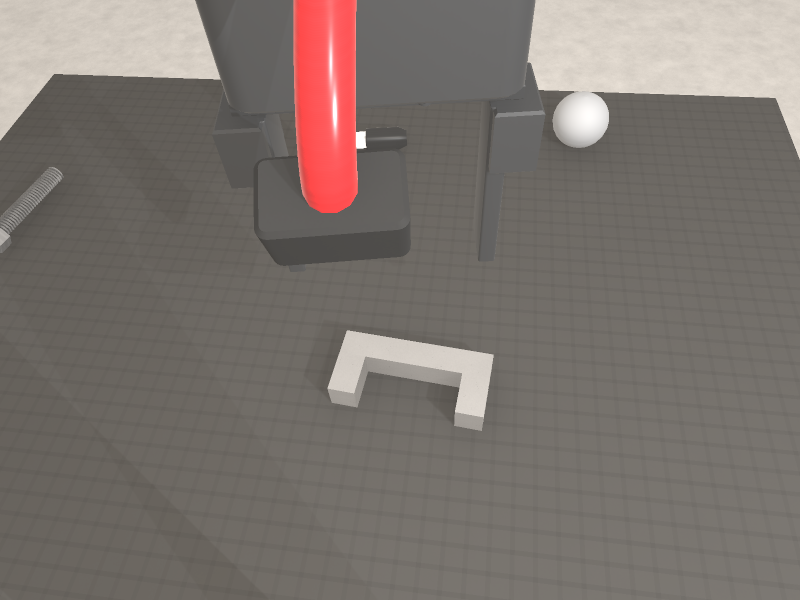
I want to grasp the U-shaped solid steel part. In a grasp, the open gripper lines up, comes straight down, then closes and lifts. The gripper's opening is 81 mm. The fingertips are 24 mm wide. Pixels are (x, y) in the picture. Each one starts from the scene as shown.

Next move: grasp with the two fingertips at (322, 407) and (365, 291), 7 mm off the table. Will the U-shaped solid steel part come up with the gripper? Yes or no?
Yes

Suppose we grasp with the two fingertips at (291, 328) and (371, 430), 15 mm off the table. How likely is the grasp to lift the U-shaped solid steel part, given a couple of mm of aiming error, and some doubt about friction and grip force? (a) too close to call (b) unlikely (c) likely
a

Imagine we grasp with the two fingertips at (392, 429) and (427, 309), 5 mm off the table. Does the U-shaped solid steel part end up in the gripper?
Yes.
